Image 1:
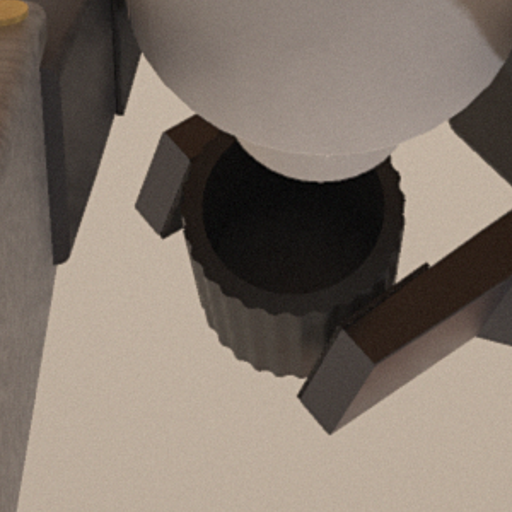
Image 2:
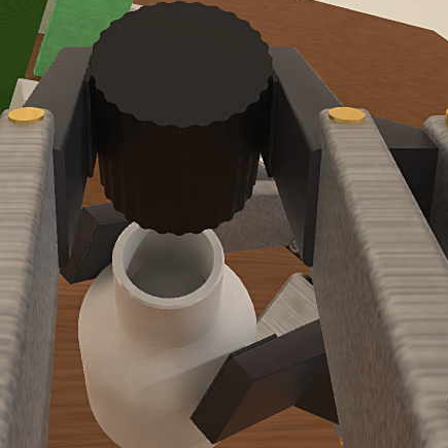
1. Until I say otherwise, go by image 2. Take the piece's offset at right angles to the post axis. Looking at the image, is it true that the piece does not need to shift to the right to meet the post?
Yes

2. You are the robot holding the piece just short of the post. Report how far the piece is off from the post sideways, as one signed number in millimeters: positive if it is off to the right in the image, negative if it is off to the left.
+1.6 mm

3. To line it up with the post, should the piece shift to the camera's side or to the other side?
the camera's side

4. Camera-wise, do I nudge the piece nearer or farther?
nearer

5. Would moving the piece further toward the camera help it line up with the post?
Yes
